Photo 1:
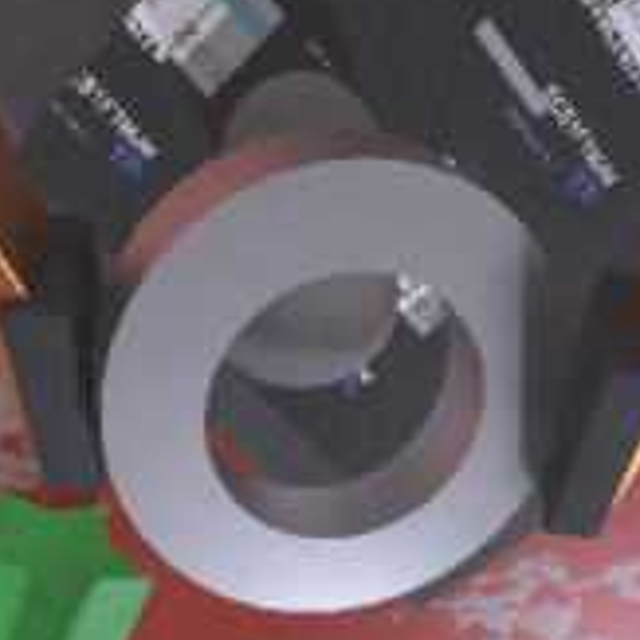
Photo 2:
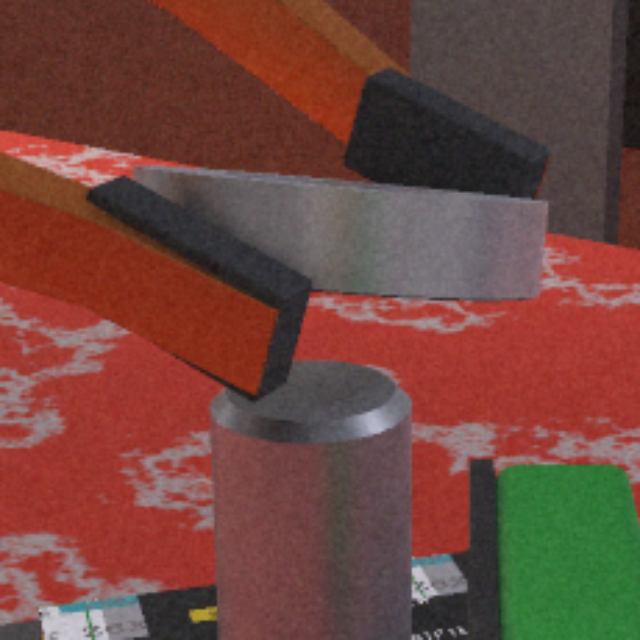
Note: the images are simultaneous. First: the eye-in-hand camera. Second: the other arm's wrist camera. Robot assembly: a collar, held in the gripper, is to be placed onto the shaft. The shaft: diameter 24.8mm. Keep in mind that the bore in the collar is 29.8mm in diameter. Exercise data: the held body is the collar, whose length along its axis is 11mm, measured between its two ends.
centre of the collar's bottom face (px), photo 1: [321, 370]
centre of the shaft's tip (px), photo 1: [297, 300]
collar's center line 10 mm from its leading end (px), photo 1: [345, 411]
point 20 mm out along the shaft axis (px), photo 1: [293, 379]
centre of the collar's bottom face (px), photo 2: [336, 277]
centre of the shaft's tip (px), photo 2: [311, 389]
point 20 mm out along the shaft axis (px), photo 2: [308, 232]
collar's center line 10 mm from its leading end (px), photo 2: [342, 194]
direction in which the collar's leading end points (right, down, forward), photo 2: [-0.09, 0.99, 0.11]
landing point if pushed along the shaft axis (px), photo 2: [337, 384]
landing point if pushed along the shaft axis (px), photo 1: [321, 317]
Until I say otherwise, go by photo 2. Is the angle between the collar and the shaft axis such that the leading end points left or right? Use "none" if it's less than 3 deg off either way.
left
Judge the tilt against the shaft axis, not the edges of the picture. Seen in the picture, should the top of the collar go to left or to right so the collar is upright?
left
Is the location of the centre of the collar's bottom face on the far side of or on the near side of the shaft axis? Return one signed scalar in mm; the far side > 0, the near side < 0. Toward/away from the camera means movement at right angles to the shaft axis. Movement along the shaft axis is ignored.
1
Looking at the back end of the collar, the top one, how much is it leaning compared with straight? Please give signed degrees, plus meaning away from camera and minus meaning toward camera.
+14°
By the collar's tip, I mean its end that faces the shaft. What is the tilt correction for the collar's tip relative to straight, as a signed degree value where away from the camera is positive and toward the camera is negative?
+14°
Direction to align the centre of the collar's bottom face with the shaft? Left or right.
left
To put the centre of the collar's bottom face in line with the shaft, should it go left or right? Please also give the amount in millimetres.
3 mm left
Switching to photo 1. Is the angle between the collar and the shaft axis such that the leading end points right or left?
left
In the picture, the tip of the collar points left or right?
left
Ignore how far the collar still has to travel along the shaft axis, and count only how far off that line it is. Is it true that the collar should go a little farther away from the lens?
No
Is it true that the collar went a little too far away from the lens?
Yes
